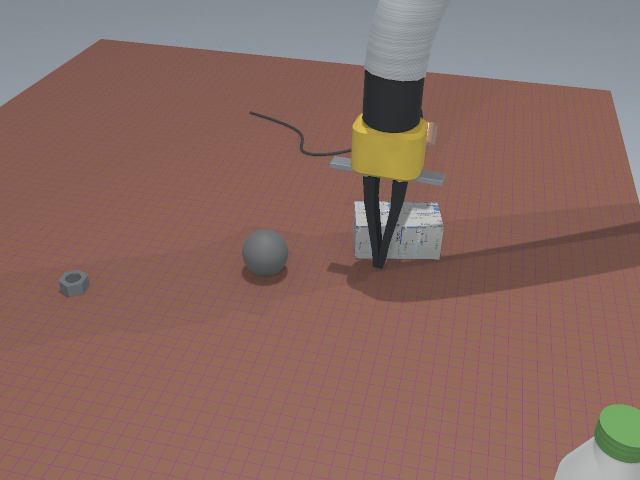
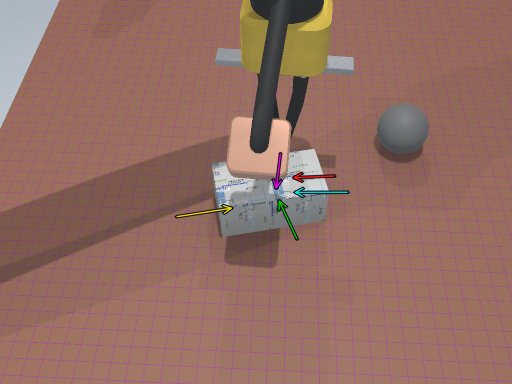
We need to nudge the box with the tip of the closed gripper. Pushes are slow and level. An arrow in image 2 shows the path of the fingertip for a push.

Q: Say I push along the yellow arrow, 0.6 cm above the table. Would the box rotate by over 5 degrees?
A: No.
